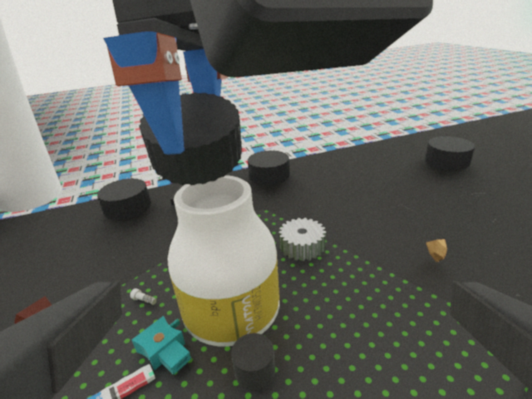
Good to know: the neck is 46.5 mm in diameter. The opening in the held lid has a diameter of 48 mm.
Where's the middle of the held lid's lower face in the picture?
(197, 153)
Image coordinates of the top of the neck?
(212, 192)
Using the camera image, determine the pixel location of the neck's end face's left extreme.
(175, 198)
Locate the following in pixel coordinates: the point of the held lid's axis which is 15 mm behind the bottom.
(192, 132)
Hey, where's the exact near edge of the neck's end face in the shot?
(216, 211)
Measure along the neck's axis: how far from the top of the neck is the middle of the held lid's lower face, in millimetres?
24.7 mm
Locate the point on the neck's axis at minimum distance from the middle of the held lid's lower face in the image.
(206, 154)
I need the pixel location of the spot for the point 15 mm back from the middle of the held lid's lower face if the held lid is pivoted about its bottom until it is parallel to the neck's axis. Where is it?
(192, 128)
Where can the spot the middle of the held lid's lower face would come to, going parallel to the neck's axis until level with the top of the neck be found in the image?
(203, 191)
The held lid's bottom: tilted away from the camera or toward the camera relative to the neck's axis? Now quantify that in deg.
Away, 16°
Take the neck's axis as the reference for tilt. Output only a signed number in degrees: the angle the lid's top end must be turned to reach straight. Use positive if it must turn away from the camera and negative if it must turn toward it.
16
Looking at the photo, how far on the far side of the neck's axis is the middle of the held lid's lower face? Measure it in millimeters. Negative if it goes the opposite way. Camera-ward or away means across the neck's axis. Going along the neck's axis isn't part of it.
+2.7
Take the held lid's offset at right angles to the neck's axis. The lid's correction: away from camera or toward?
Toward the camera.
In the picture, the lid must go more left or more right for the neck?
More right
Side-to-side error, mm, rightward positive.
-5.2 mm
